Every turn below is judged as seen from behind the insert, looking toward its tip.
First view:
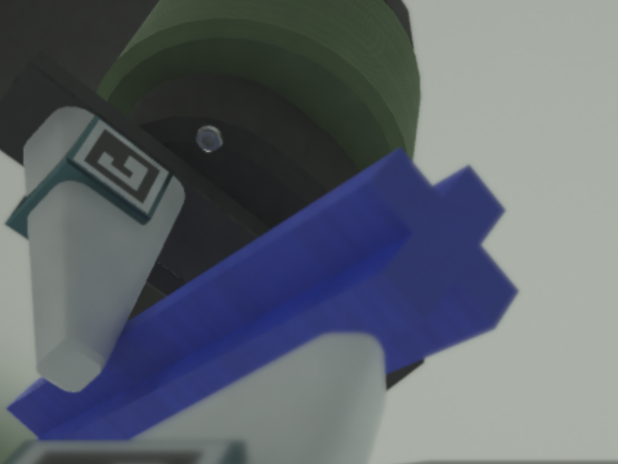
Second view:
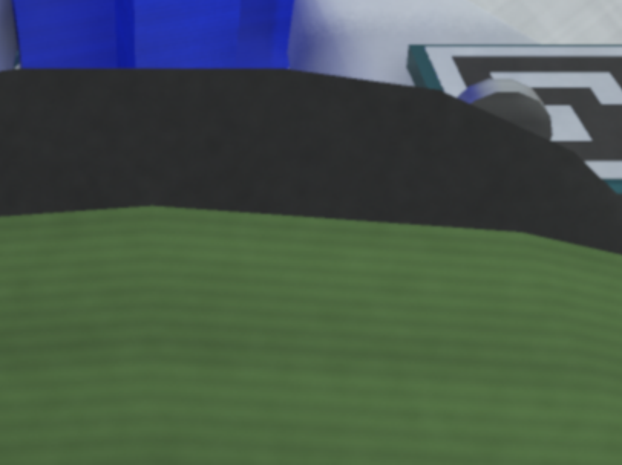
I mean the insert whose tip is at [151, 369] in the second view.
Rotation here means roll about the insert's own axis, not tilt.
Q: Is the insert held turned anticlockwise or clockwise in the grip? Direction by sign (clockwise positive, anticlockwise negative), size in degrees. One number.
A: -13
